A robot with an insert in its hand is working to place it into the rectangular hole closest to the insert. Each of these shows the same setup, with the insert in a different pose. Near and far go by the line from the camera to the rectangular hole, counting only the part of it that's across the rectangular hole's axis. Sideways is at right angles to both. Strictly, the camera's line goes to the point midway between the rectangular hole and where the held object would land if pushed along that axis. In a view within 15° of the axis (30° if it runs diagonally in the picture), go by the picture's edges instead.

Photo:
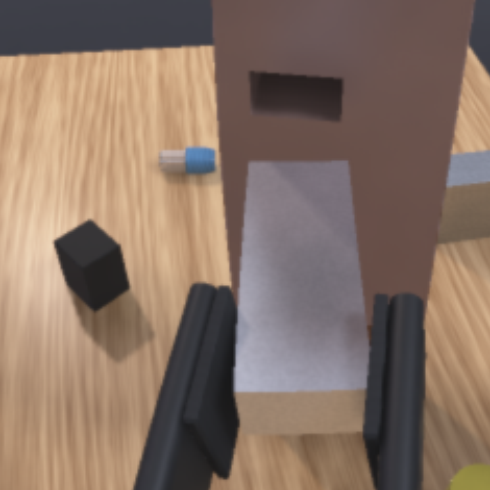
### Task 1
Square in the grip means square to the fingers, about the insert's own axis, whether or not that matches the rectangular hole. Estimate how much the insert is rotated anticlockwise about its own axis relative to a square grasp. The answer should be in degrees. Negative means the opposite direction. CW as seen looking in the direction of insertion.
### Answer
-4
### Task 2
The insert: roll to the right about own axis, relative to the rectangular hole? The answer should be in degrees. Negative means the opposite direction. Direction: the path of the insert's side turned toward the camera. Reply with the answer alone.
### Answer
-2
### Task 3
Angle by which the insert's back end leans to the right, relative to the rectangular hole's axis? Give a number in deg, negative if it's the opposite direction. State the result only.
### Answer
+5

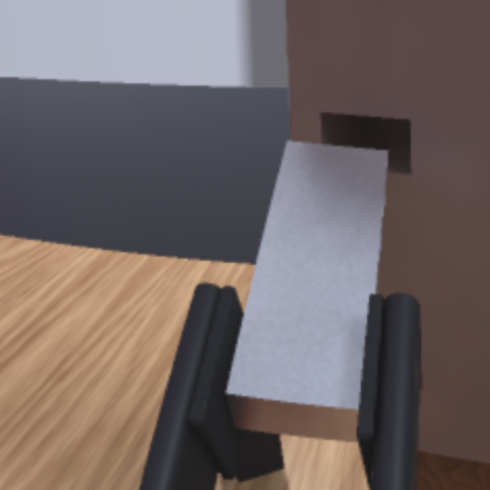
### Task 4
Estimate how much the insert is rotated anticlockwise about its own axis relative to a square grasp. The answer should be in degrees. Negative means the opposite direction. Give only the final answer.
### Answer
-6
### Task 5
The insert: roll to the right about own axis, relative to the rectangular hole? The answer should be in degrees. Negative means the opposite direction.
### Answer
+10
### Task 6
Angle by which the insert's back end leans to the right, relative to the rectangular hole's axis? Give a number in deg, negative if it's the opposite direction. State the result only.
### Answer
+15

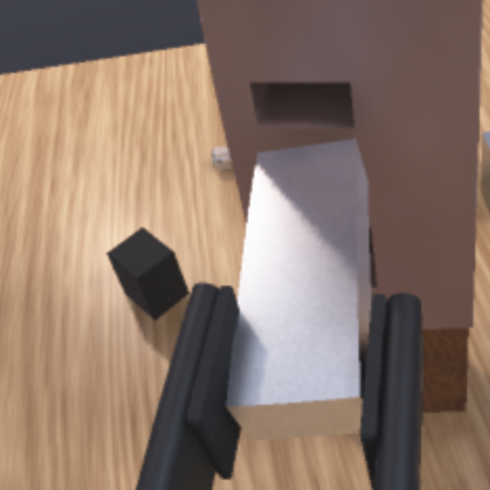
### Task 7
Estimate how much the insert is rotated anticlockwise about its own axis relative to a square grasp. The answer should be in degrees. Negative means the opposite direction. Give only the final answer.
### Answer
+8
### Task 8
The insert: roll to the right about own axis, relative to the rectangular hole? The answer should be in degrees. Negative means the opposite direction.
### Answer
-8
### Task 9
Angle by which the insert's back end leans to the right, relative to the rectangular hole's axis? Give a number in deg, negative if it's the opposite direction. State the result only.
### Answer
+3

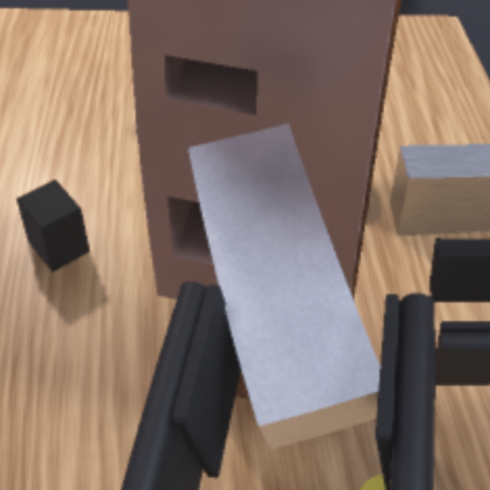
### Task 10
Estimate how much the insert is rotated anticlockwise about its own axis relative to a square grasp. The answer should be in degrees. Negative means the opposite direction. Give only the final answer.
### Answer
-2
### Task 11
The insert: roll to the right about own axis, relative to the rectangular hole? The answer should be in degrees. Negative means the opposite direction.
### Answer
-10
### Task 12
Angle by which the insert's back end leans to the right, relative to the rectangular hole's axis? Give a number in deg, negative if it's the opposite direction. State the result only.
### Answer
+24

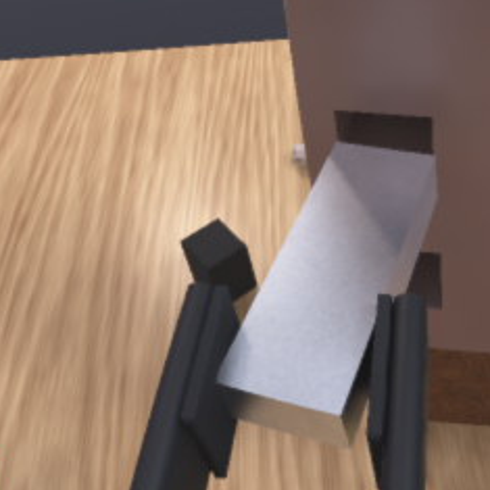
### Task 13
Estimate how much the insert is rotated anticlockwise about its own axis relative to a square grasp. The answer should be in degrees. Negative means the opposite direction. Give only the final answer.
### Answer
+2
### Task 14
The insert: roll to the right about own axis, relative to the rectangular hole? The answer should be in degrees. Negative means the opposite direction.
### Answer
-2
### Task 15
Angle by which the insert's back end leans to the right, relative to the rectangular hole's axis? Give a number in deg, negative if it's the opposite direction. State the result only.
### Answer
-6

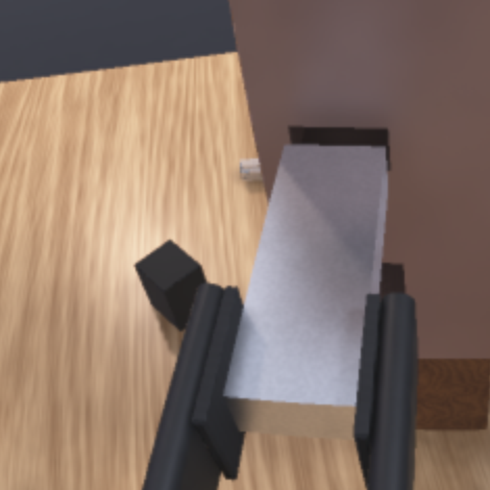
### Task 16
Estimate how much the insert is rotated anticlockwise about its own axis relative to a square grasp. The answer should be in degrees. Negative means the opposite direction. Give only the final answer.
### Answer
0
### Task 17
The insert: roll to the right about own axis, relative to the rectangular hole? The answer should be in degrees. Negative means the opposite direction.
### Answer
0
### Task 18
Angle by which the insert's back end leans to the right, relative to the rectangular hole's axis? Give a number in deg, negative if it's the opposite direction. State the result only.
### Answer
0

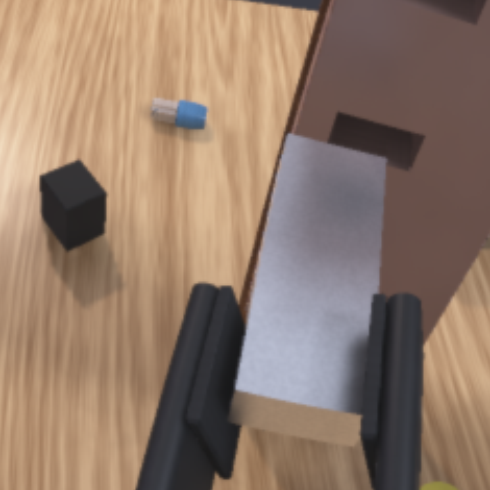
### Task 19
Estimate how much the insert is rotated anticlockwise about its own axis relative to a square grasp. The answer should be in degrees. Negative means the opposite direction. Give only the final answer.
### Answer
-19
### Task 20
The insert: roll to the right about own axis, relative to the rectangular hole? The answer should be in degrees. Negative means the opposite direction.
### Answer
0
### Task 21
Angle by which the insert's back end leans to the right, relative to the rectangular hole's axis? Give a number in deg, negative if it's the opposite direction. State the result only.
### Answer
+1

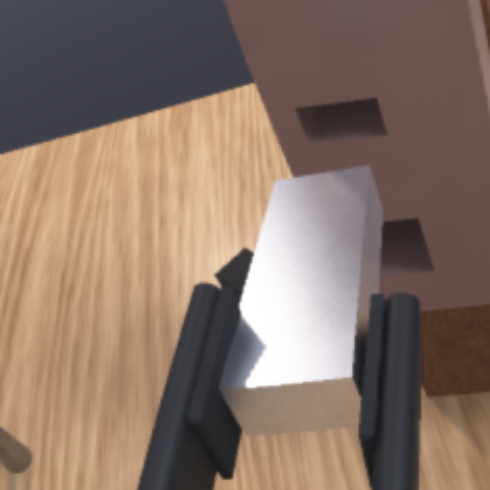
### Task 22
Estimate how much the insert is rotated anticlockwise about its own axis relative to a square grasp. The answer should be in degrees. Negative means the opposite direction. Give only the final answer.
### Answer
+11
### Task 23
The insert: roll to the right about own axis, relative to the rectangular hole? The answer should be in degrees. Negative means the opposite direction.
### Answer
-1
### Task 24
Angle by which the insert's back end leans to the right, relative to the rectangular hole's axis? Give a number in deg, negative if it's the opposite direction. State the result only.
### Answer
0
